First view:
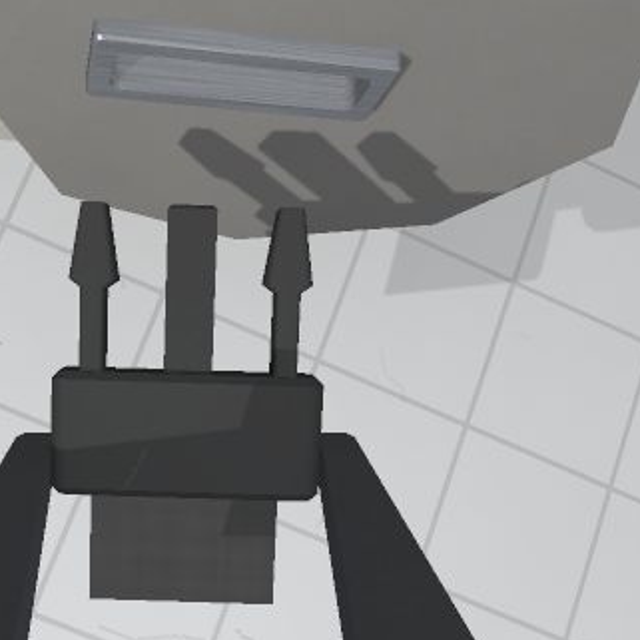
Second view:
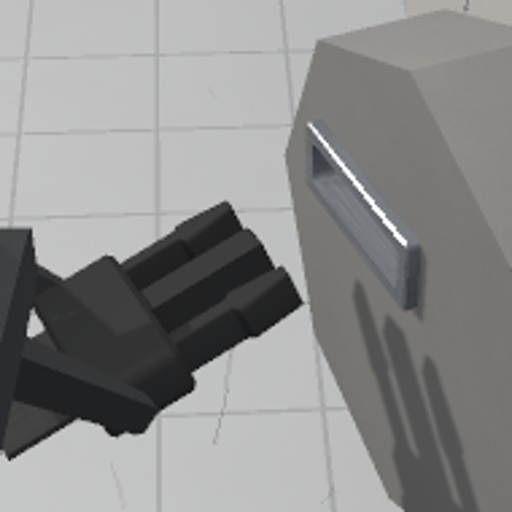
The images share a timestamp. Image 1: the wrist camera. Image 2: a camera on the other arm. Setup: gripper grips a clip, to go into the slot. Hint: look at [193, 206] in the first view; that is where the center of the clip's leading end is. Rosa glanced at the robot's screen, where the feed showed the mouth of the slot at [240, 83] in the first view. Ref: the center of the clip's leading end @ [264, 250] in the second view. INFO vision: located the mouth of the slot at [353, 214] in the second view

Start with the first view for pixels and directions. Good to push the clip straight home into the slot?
No. Swing the clip's rear end 19 deg closer to the camera, pivoting on its leading end. Twist it 10 deg clockwise, as seen from its rear end. Shift the clip 5.9 mm right and 5.4 mm closer to the camera. Then guide it straight in.
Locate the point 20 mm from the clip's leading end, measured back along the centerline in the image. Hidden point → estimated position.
[188, 364]
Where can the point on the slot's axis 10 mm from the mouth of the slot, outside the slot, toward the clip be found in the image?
[240, 159]
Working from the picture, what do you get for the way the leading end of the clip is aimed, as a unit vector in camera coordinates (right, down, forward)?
[0.03, -0.99, -0.16]
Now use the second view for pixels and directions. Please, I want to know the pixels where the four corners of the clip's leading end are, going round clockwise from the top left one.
[225, 198], [288, 272], [304, 305], [241, 230]
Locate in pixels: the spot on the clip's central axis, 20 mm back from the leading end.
[159, 313]
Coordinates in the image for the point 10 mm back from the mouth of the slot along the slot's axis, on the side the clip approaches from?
[297, 230]
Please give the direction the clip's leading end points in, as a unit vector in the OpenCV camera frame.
[0.84, -0.52, 0.15]
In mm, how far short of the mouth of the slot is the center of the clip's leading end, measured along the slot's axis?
13.8 mm
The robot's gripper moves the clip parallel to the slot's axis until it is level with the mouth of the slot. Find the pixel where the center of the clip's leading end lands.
[340, 229]
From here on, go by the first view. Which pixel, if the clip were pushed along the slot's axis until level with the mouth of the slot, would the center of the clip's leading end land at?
[193, 106]
